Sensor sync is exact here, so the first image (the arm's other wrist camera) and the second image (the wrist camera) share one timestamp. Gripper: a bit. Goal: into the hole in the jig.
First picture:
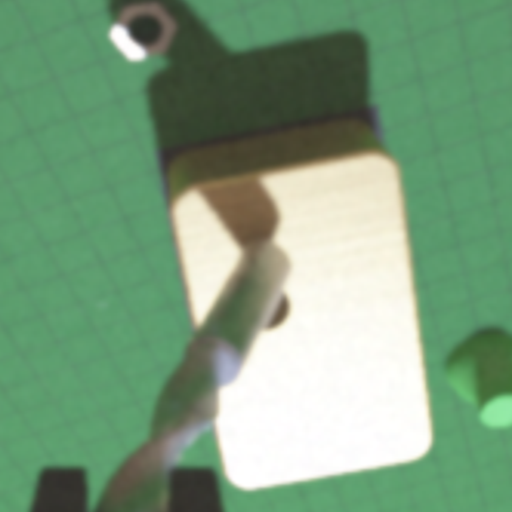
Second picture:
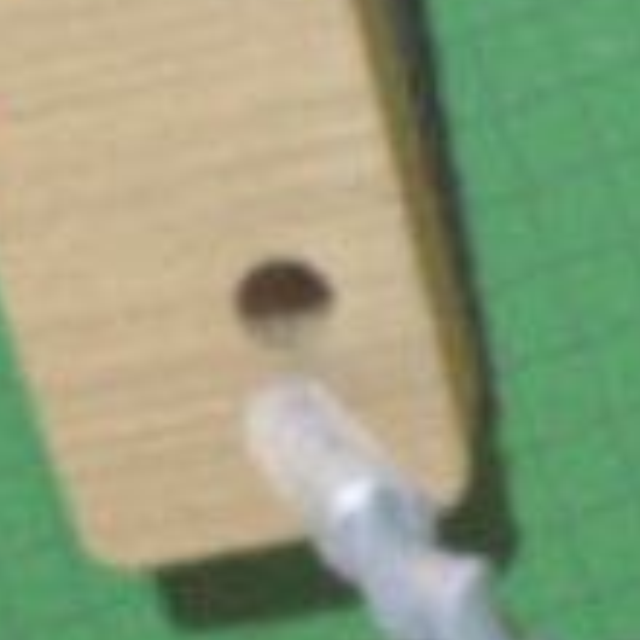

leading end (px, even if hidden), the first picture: [267, 262]
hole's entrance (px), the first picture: [265, 308]
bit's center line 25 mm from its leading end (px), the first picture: [237, 316]
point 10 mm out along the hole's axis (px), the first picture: [269, 324]
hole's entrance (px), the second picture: [284, 305]
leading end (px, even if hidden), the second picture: [290, 426]
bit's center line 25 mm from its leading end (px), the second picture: [338, 482]
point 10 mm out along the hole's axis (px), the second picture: [275, 336]
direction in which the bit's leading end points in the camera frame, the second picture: [-0.34, -0.23, 0.91]
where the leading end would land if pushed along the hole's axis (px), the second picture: [296, 406]
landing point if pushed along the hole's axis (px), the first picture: [264, 253]
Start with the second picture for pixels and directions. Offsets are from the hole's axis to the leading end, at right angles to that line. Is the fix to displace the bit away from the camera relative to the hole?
No
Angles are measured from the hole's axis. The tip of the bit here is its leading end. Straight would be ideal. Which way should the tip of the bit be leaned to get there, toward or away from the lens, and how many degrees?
Toward the lens, 15°
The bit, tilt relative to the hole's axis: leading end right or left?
left
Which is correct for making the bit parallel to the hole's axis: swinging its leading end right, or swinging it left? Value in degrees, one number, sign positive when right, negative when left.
+16
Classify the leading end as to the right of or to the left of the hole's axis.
right
